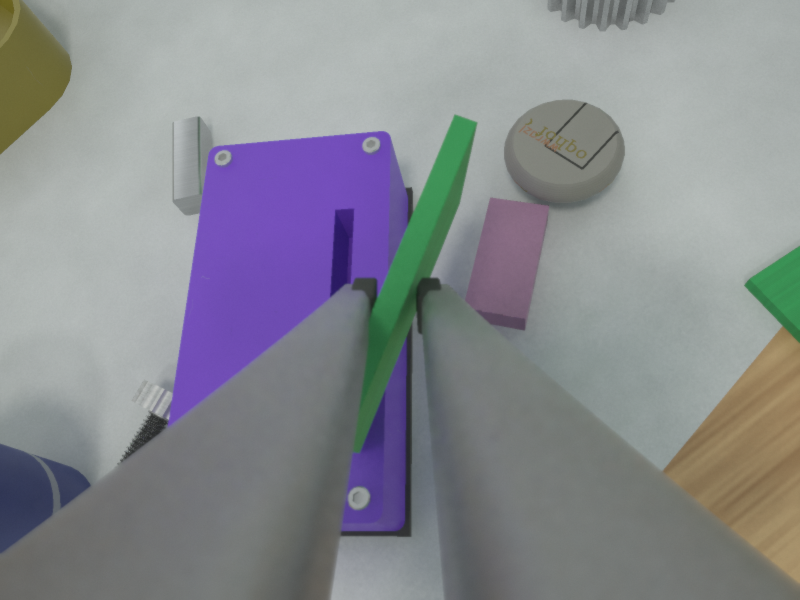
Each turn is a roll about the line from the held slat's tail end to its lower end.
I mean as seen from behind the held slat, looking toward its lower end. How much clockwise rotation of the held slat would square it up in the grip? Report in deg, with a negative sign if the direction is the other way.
-22
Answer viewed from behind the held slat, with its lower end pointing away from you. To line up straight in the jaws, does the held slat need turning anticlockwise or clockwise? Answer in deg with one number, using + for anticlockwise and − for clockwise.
22
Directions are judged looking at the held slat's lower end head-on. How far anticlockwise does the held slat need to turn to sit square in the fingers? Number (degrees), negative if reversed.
-22
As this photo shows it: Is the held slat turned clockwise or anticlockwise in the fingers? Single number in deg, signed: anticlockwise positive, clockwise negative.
-22
